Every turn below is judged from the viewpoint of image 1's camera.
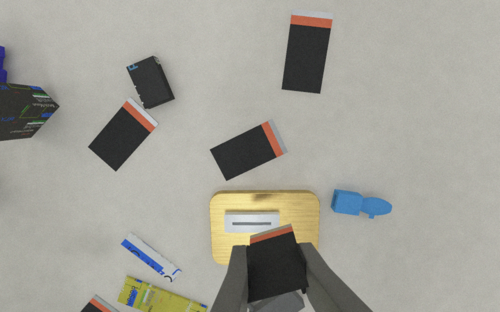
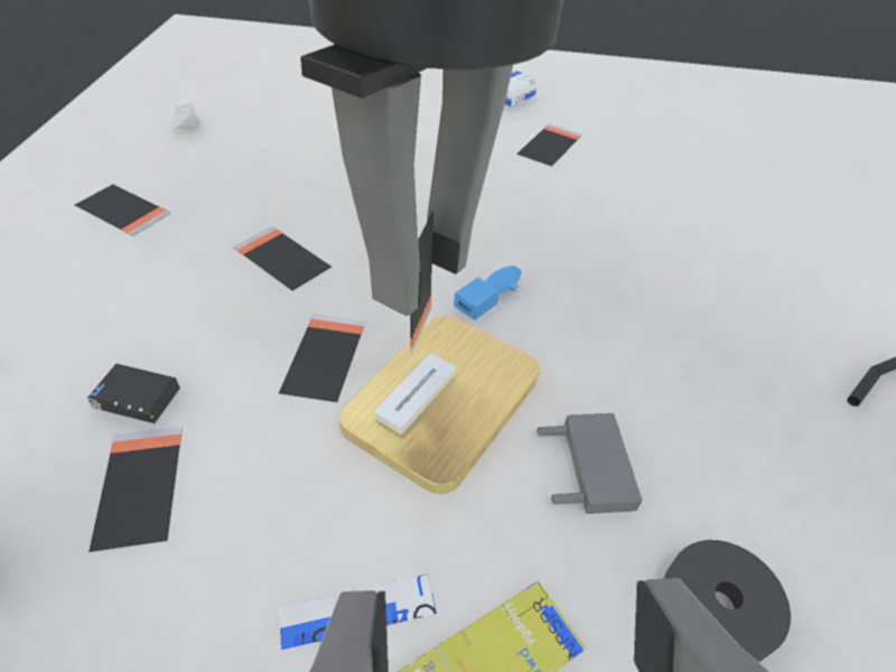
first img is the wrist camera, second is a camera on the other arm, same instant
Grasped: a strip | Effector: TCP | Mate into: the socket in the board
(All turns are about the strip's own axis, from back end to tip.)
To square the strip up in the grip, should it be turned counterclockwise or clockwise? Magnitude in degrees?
clockwise, 19°

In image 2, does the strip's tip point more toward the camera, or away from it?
away

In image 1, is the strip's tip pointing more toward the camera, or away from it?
away
